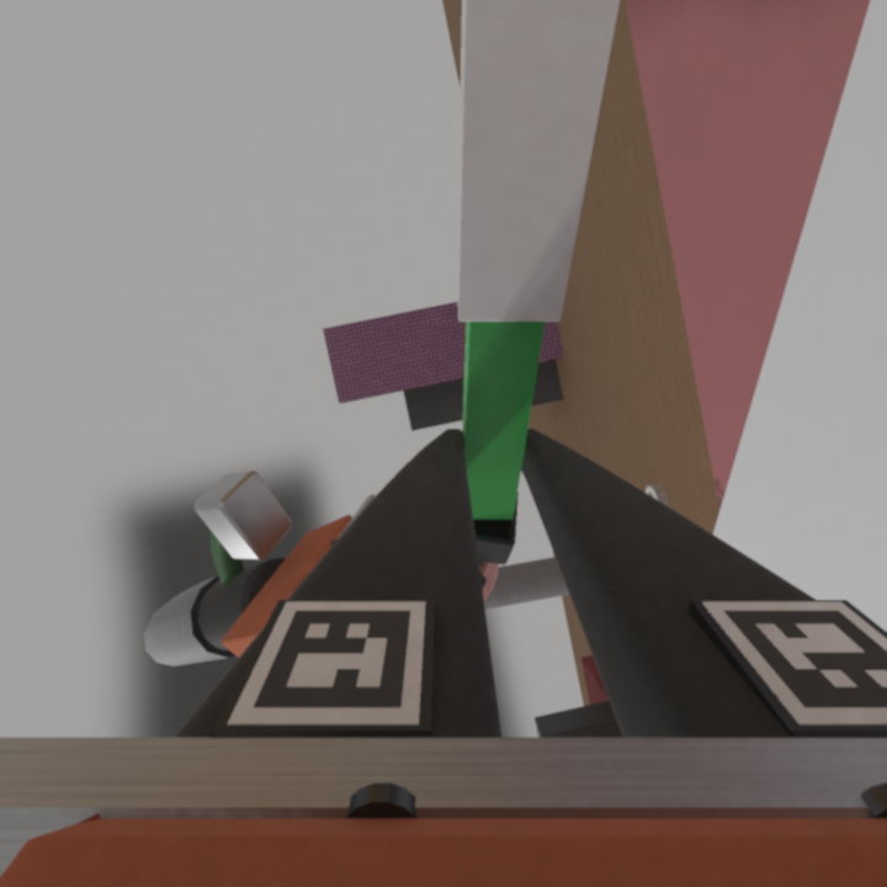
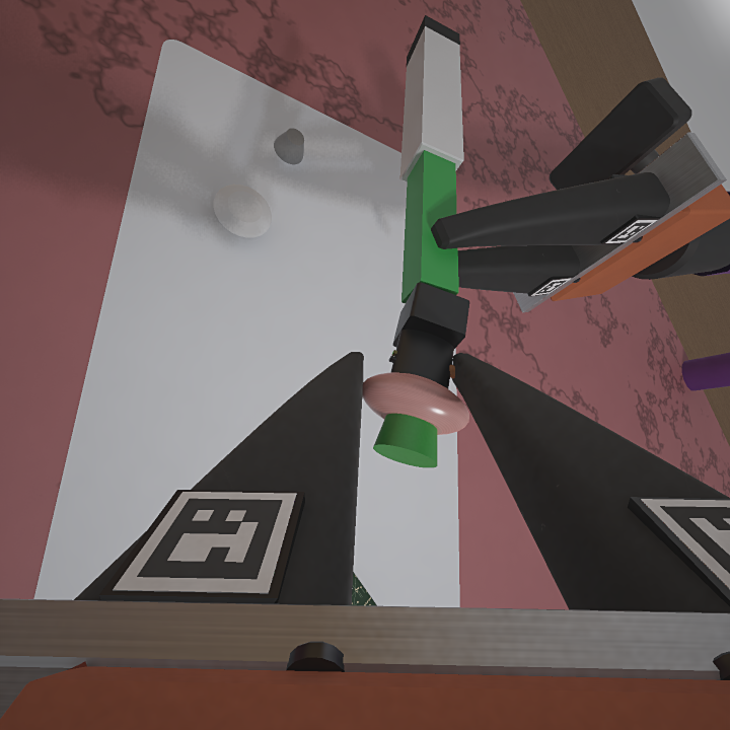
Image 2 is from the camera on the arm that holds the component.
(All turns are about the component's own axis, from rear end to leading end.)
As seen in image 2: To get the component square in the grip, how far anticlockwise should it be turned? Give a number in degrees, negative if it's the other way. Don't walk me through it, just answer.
+15.0
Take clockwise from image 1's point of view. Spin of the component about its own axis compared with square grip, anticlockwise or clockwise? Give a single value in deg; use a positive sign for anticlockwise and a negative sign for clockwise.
+15.0
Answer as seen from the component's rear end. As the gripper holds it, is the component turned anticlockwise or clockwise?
Clockwise
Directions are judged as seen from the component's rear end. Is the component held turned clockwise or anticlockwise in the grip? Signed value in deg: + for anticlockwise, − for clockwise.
-15.0
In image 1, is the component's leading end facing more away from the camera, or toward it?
Toward
